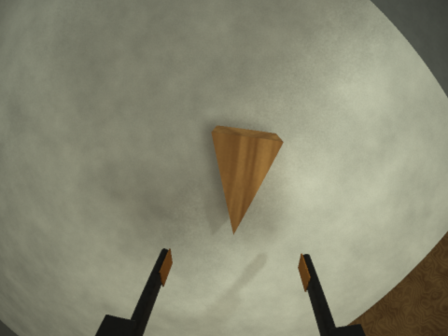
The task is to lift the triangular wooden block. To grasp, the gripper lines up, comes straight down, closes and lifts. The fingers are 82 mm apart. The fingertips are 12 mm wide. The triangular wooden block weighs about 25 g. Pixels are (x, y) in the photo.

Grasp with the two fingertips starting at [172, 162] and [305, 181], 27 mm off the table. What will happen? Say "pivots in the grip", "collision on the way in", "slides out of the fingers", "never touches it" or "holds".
holds
